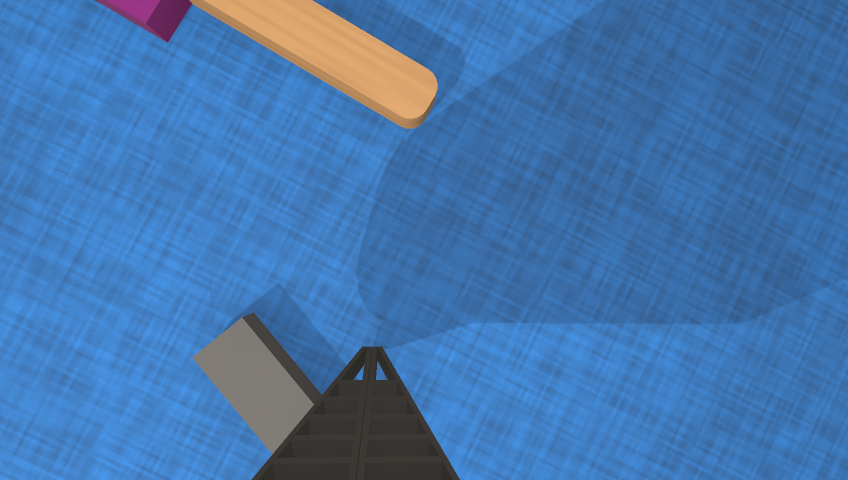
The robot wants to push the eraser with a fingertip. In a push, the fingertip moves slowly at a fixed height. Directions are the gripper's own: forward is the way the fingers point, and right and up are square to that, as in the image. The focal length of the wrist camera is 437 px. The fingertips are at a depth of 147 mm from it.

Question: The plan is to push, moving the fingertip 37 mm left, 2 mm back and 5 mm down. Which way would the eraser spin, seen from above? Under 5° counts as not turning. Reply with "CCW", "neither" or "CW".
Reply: CCW
